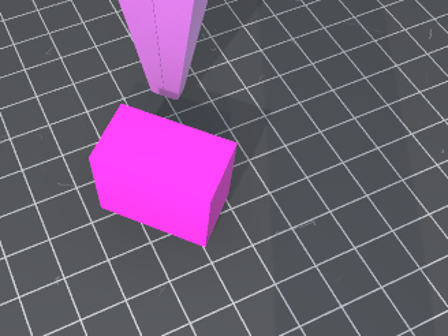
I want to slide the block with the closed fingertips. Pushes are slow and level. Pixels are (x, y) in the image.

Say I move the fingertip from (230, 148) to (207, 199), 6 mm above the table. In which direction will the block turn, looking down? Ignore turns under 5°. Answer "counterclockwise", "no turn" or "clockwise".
clockwise

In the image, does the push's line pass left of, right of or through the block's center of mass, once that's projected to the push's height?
Right of it

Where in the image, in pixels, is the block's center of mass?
(164, 177)

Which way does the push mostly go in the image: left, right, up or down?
down
